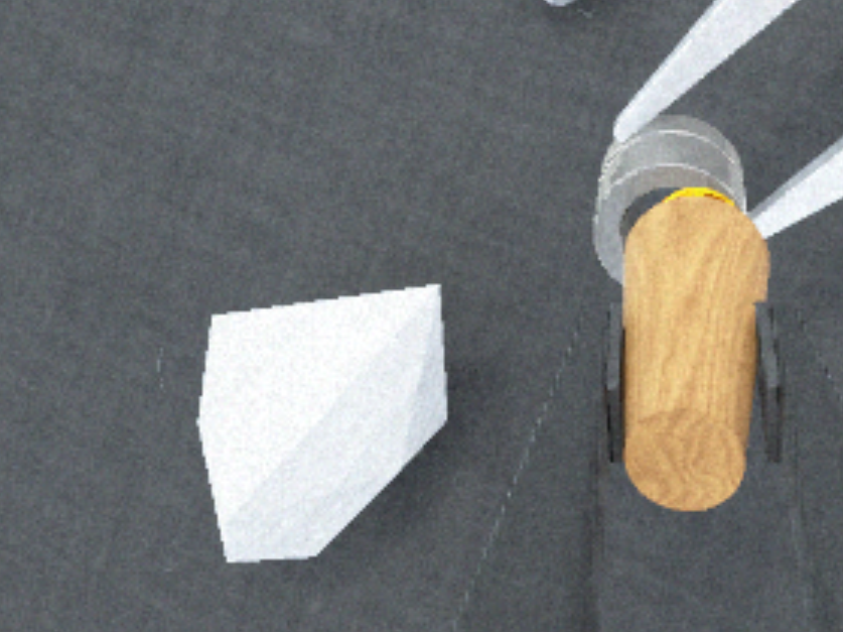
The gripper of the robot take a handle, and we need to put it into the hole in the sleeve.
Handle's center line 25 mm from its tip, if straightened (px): [700, 303]
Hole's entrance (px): [670, 235]
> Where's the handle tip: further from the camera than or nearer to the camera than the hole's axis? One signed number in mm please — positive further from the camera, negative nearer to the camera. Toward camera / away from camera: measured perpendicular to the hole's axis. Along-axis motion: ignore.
-2.4
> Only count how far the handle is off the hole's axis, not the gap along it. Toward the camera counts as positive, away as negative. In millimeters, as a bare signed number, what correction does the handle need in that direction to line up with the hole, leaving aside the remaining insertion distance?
-2.4
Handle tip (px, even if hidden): [698, 226]
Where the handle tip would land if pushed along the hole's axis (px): [698, 223]
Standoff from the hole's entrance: 1.1 mm
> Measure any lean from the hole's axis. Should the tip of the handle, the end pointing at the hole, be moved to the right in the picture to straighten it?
No
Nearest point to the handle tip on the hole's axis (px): [670, 238]
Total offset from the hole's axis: 5.4 mm
